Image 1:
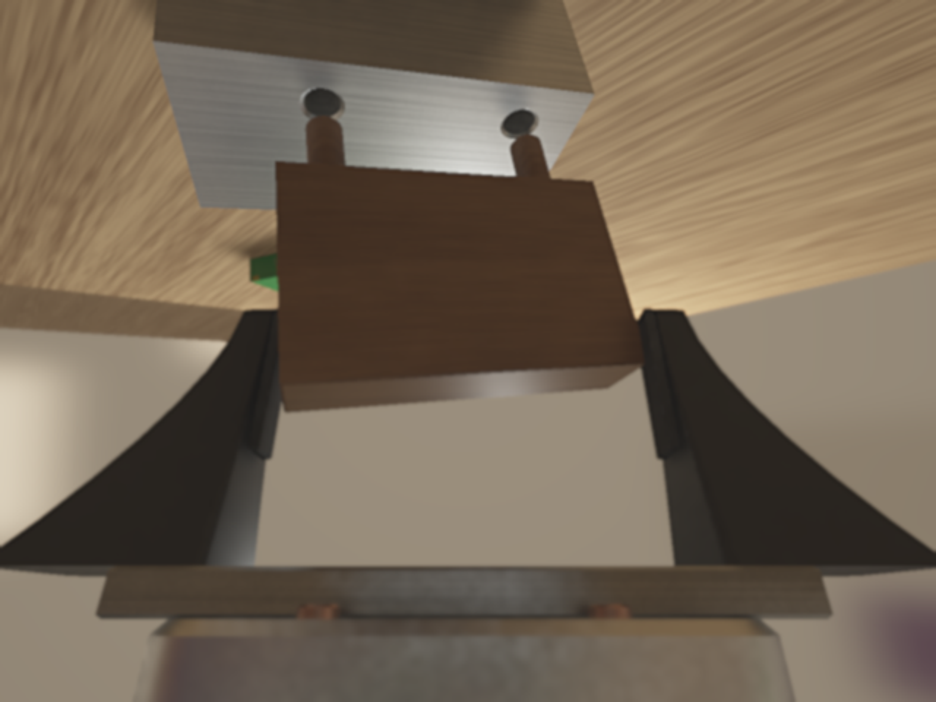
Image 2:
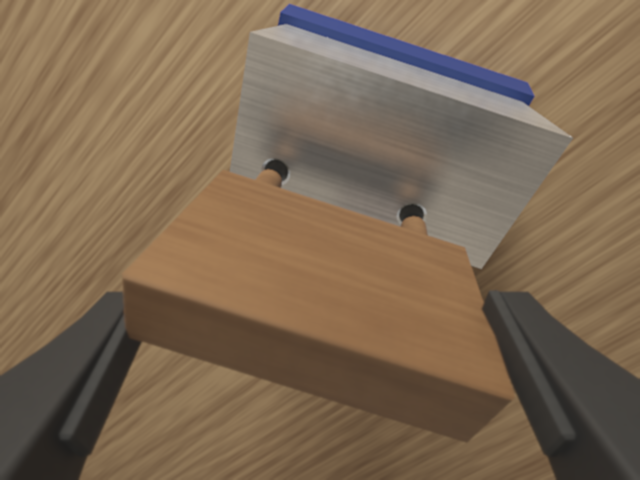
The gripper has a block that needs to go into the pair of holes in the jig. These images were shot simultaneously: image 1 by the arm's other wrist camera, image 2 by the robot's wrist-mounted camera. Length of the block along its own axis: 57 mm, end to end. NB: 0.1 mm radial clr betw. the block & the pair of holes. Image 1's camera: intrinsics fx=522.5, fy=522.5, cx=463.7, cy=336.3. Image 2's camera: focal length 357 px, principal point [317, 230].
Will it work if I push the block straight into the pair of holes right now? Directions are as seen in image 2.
Yes. It's lined up and straight, so push it straight in.
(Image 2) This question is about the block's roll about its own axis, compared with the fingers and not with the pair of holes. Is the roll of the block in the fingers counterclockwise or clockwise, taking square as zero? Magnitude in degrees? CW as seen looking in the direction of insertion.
clockwise, 15°
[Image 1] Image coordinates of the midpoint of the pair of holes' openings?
[426, 115]
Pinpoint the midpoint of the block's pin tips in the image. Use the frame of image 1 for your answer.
[430, 136]
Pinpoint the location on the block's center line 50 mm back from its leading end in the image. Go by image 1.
[467, 352]
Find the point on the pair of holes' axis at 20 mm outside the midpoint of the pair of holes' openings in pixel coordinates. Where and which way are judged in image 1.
[439, 189]
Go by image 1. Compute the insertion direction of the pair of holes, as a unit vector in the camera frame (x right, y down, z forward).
[-0.15, -0.91, 0.38]
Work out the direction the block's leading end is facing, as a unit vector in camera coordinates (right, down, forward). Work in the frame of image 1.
[-0.15, -0.91, 0.38]
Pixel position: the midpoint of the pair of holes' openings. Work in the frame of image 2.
[343, 194]
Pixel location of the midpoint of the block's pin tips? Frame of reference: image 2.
[342, 203]
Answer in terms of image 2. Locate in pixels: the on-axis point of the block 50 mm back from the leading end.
[314, 335]
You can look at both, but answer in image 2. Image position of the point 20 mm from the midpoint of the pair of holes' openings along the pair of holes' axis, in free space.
[336, 228]
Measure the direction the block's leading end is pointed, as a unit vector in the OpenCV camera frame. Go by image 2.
[0.15, -0.53, 0.83]
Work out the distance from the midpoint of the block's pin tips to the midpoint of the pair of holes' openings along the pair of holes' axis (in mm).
6.0 mm
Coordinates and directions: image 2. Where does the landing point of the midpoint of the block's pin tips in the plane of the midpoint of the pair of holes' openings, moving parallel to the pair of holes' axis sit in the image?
[343, 194]
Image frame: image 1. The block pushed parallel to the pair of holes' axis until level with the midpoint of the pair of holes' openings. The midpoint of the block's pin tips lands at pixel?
[426, 115]
